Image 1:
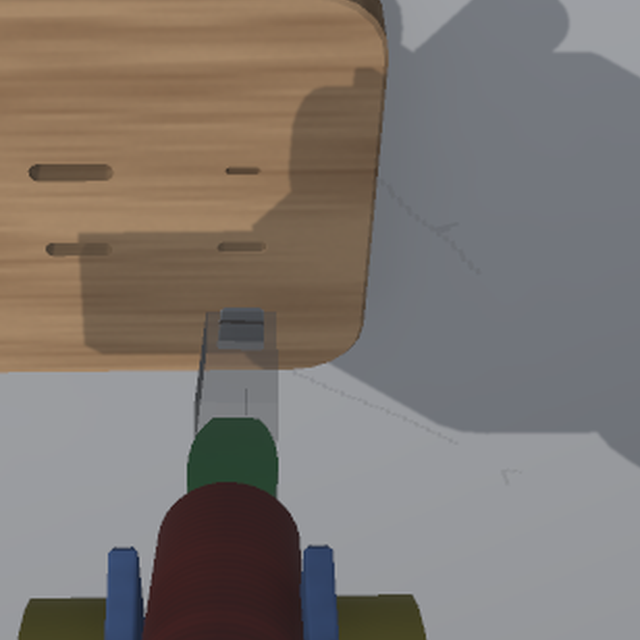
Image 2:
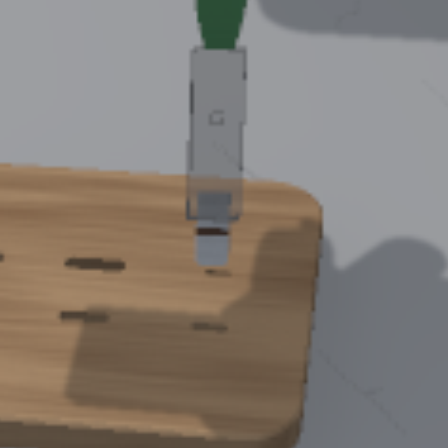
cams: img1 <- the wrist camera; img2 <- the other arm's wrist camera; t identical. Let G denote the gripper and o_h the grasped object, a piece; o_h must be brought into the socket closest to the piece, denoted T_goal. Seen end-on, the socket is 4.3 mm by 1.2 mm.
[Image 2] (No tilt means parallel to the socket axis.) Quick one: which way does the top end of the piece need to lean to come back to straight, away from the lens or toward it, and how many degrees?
Toward the lens, 29.5°

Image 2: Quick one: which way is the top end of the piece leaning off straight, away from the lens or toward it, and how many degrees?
Away from the lens, 29.5°

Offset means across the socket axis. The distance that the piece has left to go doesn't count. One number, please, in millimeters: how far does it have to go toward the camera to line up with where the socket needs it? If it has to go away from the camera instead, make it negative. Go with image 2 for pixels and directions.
+1.0 mm

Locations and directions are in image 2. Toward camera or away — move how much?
1.0 mm toward the camera.

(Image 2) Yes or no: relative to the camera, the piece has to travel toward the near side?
Yes
